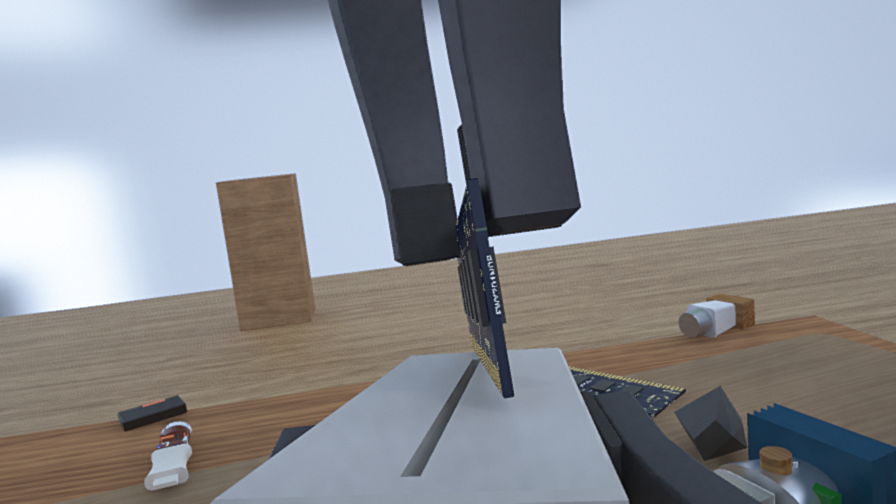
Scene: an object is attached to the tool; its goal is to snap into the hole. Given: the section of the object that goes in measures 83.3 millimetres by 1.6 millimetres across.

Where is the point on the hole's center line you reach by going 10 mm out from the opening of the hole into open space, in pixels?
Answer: (452, 333)
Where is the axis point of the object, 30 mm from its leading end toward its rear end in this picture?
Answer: (462, 220)
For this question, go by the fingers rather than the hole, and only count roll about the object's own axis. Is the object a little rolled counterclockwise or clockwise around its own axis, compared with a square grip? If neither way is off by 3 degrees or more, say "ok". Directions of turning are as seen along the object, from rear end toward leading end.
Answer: Clockwise
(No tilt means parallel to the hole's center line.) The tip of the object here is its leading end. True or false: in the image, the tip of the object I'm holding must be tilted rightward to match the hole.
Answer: False
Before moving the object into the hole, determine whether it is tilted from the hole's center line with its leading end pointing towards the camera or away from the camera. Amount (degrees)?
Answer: Towards, 1.0 degrees
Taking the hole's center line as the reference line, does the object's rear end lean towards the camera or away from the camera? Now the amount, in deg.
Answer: Away, 1.0 degrees
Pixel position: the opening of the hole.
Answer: (456, 394)
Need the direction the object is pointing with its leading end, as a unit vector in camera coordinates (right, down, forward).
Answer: [0.16, 0.98, -0.06]
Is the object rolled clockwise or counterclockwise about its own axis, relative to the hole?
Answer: Counterclockwise
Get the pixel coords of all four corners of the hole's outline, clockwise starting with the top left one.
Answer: (471, 360), (480, 359), (423, 471), (402, 472)
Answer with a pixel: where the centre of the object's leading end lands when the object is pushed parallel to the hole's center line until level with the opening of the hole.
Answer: (486, 369)
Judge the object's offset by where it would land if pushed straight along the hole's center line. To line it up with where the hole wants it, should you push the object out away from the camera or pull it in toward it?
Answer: Pull in
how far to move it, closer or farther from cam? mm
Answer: closer, 25.1 mm
